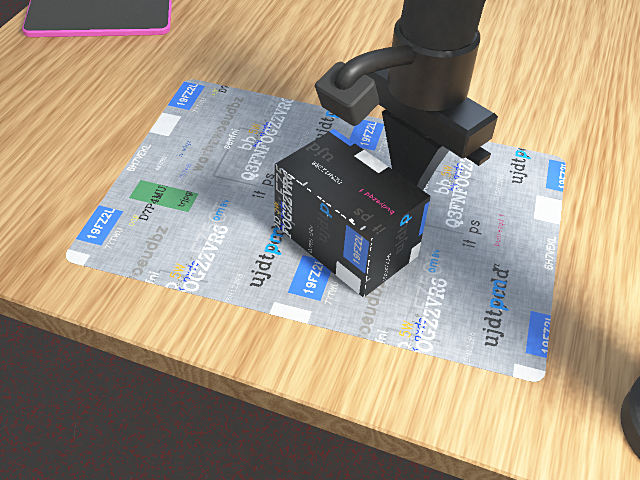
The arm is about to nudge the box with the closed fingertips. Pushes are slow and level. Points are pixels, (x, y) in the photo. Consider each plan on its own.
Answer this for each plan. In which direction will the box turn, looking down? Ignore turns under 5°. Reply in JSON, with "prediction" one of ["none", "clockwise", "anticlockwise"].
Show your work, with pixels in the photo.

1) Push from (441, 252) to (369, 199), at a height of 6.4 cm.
Center of mass: (348, 211)
Looking along the push, its line passes 0.1 cm right of the center of mass.
That leaves almost no lever to turn it.
Answer: {"prediction": "none"}

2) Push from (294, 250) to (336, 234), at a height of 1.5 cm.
Center of mass: (348, 211)
Looking along the push, its line passes 0.3 cm right of the center of mass.
That leaves almost no lever to turn it.
Answer: {"prediction": "none"}

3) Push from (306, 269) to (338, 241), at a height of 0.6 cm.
Center of mass: (348, 211)
The line of the push goes through the center of mass.
That leaves almost no lever to turn it.
Answer: {"prediction": "none"}

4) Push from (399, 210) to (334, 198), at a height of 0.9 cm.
Center of mass: (348, 211)
Looking along the push, its line passes 3.8 cm right of the center of mass.
Pushing on the right turns it counterclockwise.
Answer: {"prediction": "anticlockwise"}
